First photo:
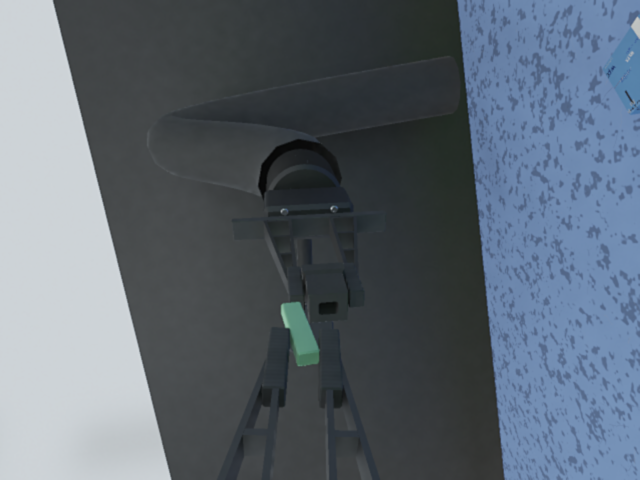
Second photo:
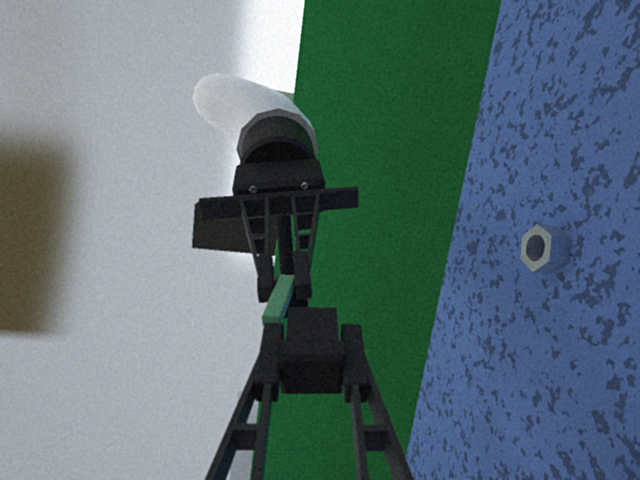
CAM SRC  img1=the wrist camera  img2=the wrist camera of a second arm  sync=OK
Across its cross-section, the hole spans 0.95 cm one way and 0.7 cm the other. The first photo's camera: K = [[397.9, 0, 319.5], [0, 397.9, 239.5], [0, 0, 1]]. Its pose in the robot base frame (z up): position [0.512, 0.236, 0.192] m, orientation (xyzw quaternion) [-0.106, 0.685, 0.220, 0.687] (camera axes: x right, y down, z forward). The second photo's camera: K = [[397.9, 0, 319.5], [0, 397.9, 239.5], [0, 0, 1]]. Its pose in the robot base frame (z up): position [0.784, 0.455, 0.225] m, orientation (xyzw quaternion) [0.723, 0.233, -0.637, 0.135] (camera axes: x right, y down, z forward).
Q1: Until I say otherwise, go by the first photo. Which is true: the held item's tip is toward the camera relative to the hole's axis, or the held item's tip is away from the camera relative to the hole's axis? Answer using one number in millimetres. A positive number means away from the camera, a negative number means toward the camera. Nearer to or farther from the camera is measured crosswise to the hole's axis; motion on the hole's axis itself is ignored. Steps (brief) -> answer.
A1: Tip at (290, 308), hole at (328, 308)
Gap along the axis ≈ 9.8 mm
Pushed straight in, it lands at (289, 295)
Its miss has a component of 18.3 px toward the camera
Scale that way ≈ 1.79 px/mm
Offset = 18.3 / 1.79 = 10.2 mm
Answer: -10.2

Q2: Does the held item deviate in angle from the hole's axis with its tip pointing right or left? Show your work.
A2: Tip at (290, 308)
30 mm back along its center line: (305, 348)
If it were straight, that would be at (294, 356)
The difference has a component of 12.3 px right
At about 2.73 px/mm, that's 12.3 / 2.73 = 4.5 mm
Its tail end leans asin(4.5 / 30) = 9° that way, so its tip points left
Answer: Left

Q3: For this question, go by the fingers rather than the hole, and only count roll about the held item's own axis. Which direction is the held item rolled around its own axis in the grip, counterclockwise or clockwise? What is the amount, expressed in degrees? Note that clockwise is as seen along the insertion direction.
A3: Counterclockwise, 1°

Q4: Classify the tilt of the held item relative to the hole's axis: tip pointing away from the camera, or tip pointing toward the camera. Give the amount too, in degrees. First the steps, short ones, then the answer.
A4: If it were straight, the held item would be seen about 36° from end-on
It's seen about 32° from end-on
Its tail end leans 36 - 32 = 4° toward the camera, so its tip points away from the camera
Answer: Away, 4°
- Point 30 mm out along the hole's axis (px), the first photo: (337, 351)
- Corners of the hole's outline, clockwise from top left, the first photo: (318, 302), (338, 301), (338, 313), (318, 315)
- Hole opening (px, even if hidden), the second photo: (312, 322)
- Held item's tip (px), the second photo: (270, 321)
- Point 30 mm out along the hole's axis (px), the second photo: (312, 278)
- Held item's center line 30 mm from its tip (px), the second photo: (285, 285)
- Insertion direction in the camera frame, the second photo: [0.01, 0.50, -0.87]
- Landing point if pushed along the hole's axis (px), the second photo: (268, 338)
